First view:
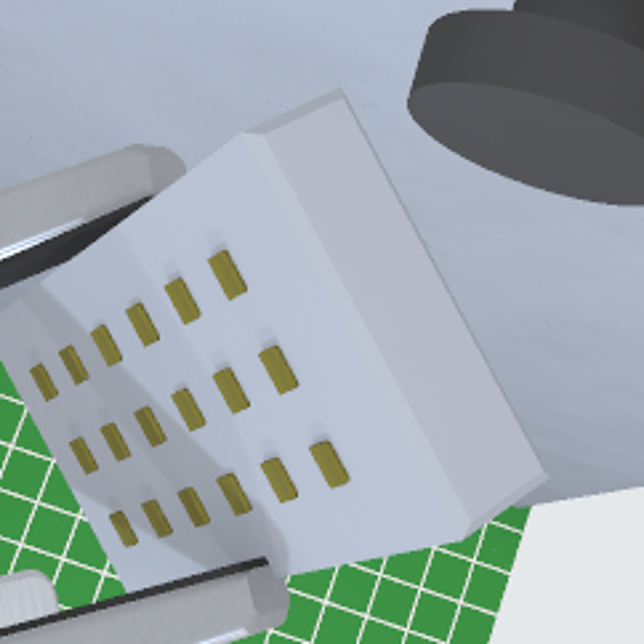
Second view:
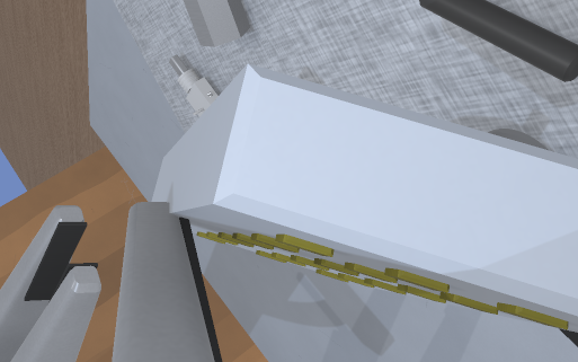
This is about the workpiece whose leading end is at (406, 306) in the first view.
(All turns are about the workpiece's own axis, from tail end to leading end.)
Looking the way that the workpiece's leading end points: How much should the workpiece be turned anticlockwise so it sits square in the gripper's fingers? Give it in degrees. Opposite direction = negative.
+17

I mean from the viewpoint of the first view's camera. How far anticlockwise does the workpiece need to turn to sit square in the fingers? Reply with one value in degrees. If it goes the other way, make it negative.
-17
